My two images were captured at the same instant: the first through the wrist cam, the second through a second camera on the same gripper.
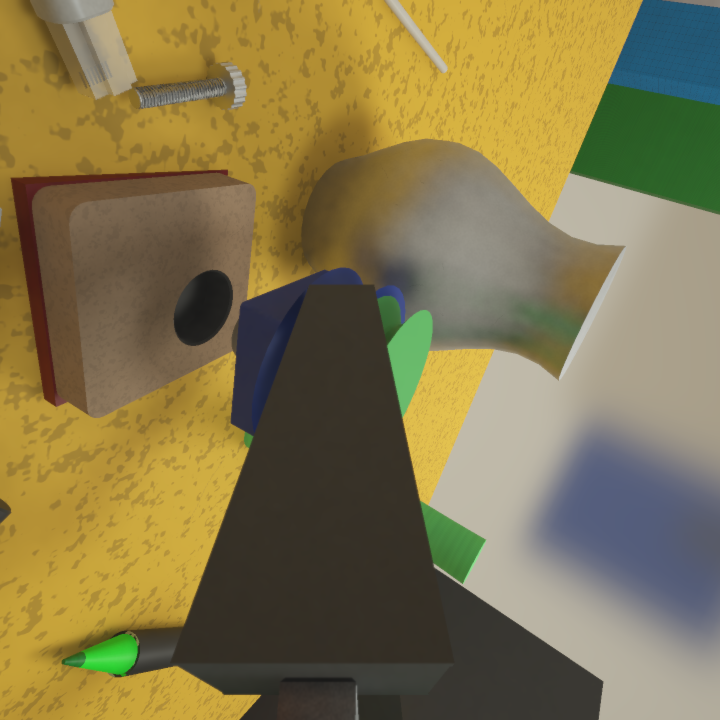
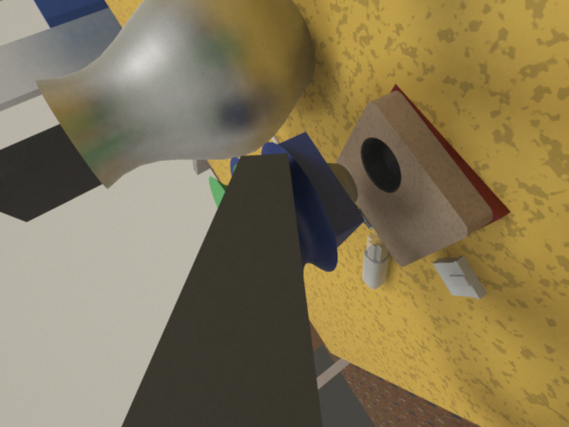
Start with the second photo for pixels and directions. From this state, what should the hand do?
It's lined up and straight, so slide it straight in.
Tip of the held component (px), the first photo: (251, 330)
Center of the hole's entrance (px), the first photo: (205, 308)
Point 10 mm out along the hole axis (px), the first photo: (228, 319)
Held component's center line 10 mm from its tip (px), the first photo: (277, 342)
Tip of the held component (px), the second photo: (344, 183)
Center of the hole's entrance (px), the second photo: (379, 165)
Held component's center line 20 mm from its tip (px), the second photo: (304, 203)
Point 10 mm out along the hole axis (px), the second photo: (361, 174)
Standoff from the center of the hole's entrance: 19 mm
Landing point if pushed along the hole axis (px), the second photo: (379, 165)
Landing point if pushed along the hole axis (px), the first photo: (205, 308)
